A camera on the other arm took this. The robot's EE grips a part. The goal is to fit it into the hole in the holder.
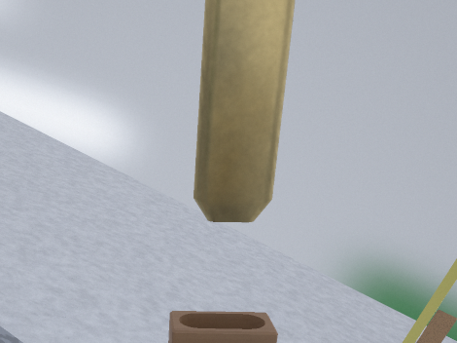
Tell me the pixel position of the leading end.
(230, 220)
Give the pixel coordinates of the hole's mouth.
(221, 320)
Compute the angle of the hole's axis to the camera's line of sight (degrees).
68
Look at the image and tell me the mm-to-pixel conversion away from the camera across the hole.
1.9
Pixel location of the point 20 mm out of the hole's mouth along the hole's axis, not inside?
(230, 219)
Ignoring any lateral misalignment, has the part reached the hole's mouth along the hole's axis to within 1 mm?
No
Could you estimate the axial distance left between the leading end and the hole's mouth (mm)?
19.9
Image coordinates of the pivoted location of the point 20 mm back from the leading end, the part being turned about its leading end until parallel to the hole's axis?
(240, 102)
